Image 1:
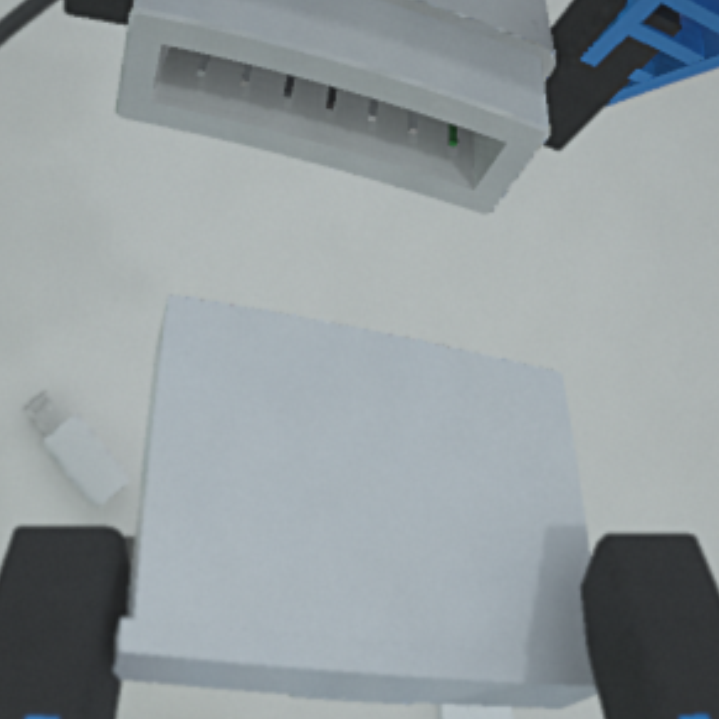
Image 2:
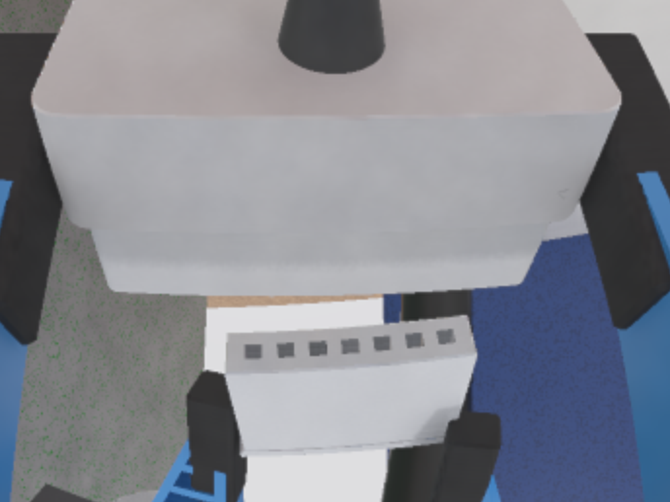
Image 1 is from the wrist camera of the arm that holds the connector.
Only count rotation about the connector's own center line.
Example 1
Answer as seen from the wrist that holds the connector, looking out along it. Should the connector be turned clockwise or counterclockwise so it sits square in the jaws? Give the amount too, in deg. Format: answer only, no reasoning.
Counterclockwise, 16°
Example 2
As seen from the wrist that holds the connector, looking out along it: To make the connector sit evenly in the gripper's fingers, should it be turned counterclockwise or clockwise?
Counterclockwise
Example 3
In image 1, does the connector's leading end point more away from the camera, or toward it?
Away
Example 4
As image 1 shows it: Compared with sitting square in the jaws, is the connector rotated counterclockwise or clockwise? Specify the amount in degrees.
Clockwise, 16°
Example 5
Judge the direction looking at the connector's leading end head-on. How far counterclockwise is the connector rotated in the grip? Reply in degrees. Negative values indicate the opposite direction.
16
